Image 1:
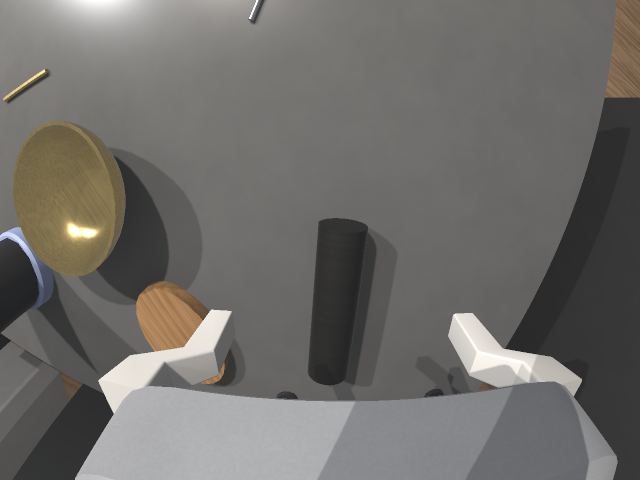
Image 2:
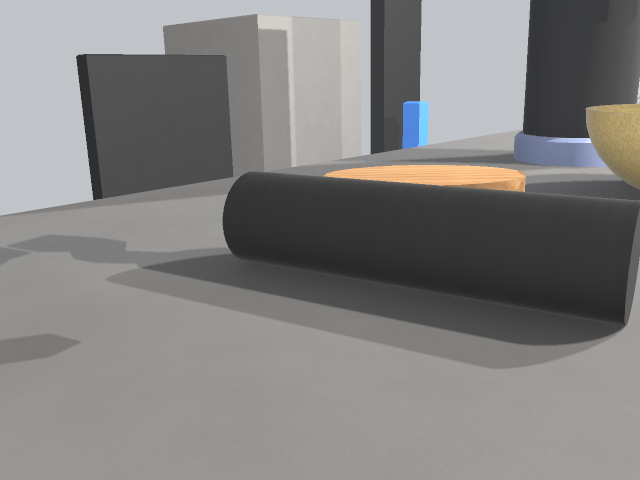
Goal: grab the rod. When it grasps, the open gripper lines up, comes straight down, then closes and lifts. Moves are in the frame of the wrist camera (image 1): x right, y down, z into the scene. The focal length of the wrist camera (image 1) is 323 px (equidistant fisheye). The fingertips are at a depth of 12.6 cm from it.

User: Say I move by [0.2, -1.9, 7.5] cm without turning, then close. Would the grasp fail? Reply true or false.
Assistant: true

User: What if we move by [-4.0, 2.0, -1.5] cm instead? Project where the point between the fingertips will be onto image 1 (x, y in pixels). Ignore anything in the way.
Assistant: [240, 386]

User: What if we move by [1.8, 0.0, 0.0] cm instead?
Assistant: [390, 326]
